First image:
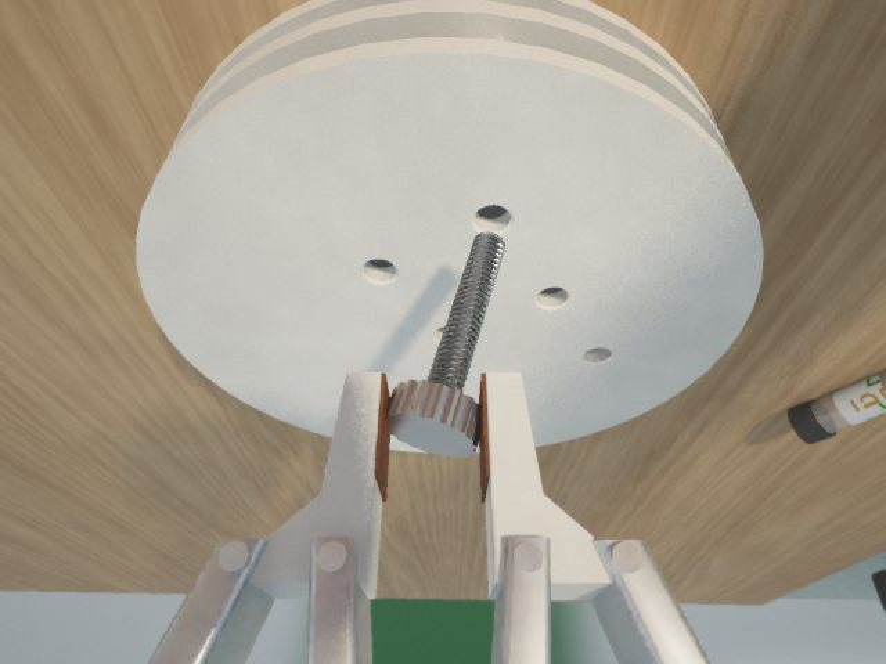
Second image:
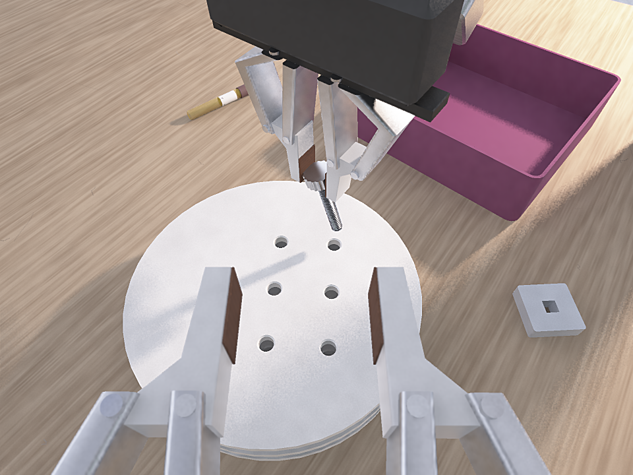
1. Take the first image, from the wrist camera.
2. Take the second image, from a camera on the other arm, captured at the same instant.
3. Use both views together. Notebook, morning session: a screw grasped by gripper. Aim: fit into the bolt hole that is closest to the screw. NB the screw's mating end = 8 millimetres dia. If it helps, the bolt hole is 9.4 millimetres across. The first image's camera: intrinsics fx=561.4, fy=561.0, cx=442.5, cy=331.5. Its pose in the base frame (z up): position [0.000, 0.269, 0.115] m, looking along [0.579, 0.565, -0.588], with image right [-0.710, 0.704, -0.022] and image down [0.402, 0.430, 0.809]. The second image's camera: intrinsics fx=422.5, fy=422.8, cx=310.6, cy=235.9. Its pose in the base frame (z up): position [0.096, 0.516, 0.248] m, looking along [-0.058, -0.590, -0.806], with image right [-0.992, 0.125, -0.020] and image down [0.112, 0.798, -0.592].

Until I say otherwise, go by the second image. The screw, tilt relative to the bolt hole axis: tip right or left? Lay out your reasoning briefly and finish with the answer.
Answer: Tip at (337, 227)
50 mm back along its center line: (318, 172)
If it were straight, that would be at (339, 175)
The difference has a component of 21.7 px left
At about 1.69 px/mm, that's 21.7 / 1.69 = 12.8 mm
Its back end leans asin(12.8 / 50) = 15° that way, so its tip points right
Final answer: right
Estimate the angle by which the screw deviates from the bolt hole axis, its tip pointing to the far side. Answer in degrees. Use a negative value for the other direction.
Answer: -4
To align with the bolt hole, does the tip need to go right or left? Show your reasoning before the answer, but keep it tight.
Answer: Tip at (337, 227), bolt hole at (334, 244)
Gap along the axis ≈ 13.0 mm
Pushed straight in, it lands at (336, 238)
Its miss has a component of 2.5 px right
Scale that way ≈ 1.43 px/mm
Offset = 2.5 / 1.43 = 1.7 mm
Final answer: left
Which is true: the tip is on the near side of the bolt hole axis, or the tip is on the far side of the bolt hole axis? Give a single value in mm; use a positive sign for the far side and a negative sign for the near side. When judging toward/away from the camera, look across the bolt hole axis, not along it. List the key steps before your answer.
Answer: The second image: tip at (337, 227), bolt hole at (334, 244)
The first image: tip at (490, 242), bolt hole at (492, 221)
Let g be the gap along the axis, d the offset away from the second image's camera, and s the offset to the right in the second image
s ≈ 1.8 mm
In the second image it looks 11.7 mm out along the axis: 0.58 g + 0.82 d = 11.7
In the first image it looks 4.9 mm out along the axis: 0.68 g - 0.65 d - 0.34 s = 4.9
Solving: g = 13.0 mm, d = 5.1 mm
Final answer: 5.1
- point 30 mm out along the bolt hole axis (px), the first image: (496, 311)
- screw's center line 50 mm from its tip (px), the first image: (430, 432)
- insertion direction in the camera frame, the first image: [0.02, -0.81, 0.59]
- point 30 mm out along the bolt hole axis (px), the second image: (335, 217)
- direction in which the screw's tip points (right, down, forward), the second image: [0.27, 0.64, 0.72]
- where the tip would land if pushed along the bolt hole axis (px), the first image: (488, 205)
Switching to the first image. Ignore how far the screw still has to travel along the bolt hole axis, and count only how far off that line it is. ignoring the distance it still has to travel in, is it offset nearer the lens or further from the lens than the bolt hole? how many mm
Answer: nearer the lens, 5.4 mm
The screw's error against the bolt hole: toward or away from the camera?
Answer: Toward
